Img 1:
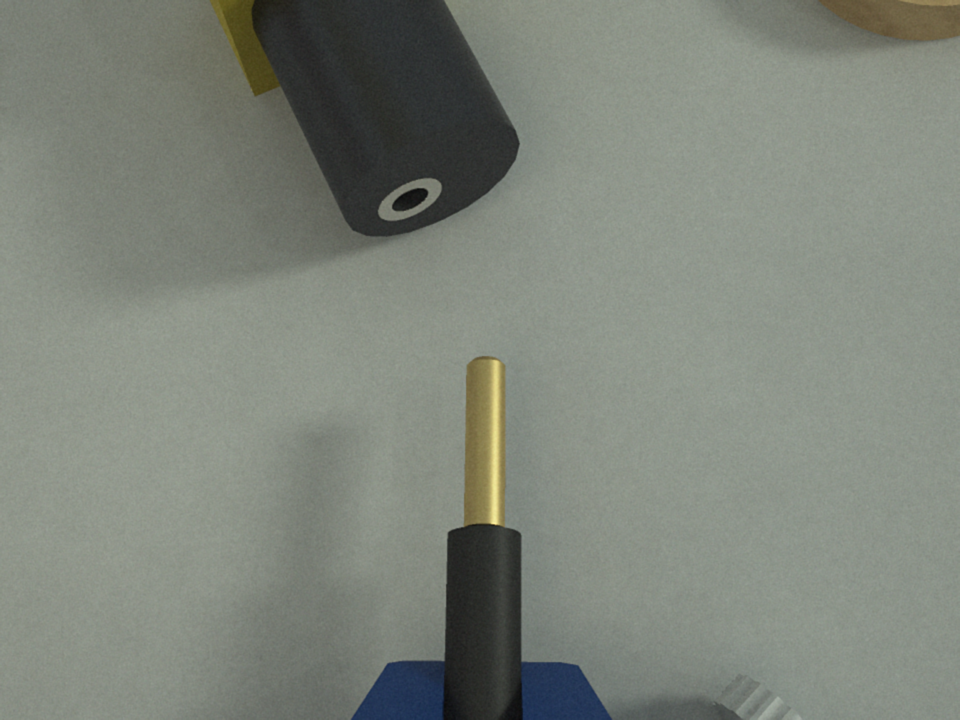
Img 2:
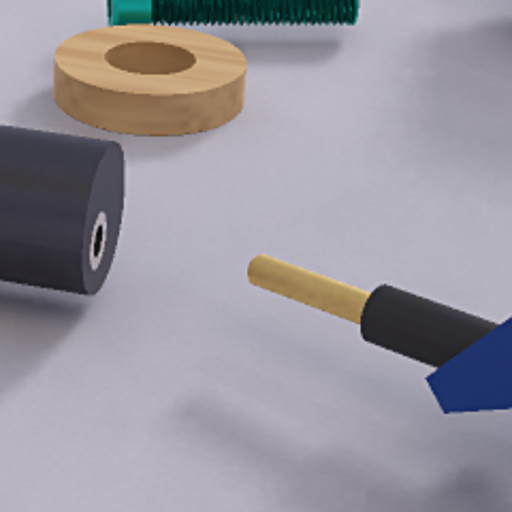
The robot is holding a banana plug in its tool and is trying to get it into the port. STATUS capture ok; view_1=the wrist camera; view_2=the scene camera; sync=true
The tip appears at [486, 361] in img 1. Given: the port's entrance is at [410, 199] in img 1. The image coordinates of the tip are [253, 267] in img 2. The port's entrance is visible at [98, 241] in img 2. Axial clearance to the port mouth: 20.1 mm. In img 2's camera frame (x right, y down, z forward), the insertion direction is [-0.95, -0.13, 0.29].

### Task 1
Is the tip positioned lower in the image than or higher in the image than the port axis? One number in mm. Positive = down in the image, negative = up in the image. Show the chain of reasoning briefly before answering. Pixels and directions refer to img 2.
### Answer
Tip at [253, 267], port at [98, 241]
Gap along the axis ≈ 20.1 mm
Pushed straight in, it lands at [97, 242]
Its miss has a component of 1.8 px down in the image
Scale that way ≈ 7.92 px/mm
Offset = 1.8 / 7.92 = 0.2 mm
=> 0.2

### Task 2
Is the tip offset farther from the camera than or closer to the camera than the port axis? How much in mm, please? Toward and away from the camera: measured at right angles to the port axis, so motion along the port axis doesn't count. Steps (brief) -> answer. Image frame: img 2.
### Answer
Img 2: tip at [253, 267], port at [98, 241]
Img 1: tip at [486, 361], port at [410, 199]
Let g be the gap along the axis, d the offset away from img 2's camera, and s the offset downward in img 2
s ≈ 0.2 mm
In img 2 it looks 19.5 mm out along the axis: 0.97 g + 0.23 d = 19.5
In img 1 it looks -0.5 mm across the axis (right is positive): 0.82 d - 0.57 s = -0.5
Solving: g = 20.2 mm, d = -0.5 mm
=> Closer, 0.5 mm

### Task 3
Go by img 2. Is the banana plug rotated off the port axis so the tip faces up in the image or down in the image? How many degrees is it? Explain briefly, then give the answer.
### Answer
Tip at [253, 267]
30 mm back along its center line: [467, 346]
If it were straight, that would be at [502, 308]
The difference has a component of 42.2 px down in the image
At about 8.65 px/mm, that's 42.2 / 8.65 = 4.9 mm
Its tail end leans asin(4.9 / 30) = 9° that way, so its tip points up in the image
=> Up, 9°

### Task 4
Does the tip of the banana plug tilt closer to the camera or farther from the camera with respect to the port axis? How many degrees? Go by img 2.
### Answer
Farther, 24°
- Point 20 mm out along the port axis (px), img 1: [489, 358]
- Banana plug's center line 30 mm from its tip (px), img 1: [482, 661]
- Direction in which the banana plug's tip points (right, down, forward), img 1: [0.01, -0.93, 0.37]
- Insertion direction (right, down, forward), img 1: [-0.43, -0.85, 0.31]
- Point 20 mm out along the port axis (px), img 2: [253, 266]
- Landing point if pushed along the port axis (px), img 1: [405, 201]

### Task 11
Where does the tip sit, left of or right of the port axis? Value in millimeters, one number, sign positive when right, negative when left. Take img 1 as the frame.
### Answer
-0.5

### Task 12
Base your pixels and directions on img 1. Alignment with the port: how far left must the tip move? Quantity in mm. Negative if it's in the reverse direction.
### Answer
-0.5
